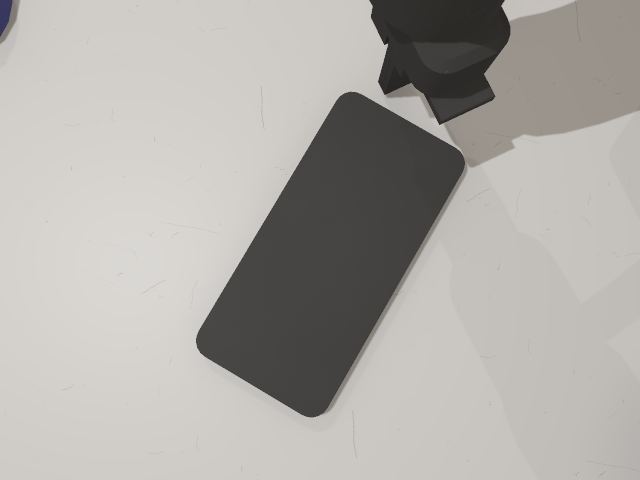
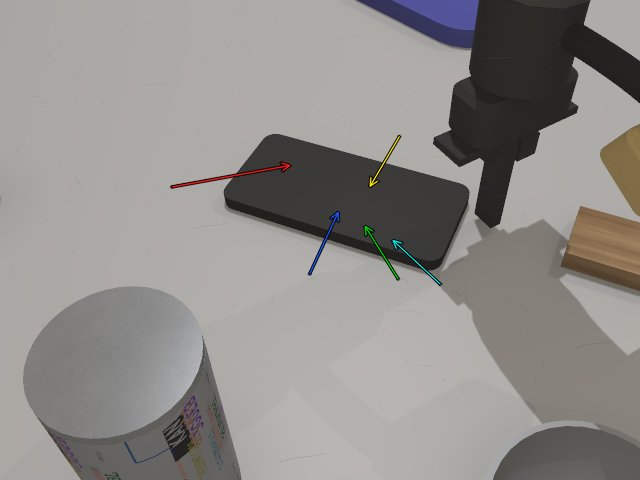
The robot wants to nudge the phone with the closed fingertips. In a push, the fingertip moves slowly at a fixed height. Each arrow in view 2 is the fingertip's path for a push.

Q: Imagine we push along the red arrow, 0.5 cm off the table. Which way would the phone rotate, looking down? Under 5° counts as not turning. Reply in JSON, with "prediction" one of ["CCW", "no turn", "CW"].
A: {"prediction": "CW"}
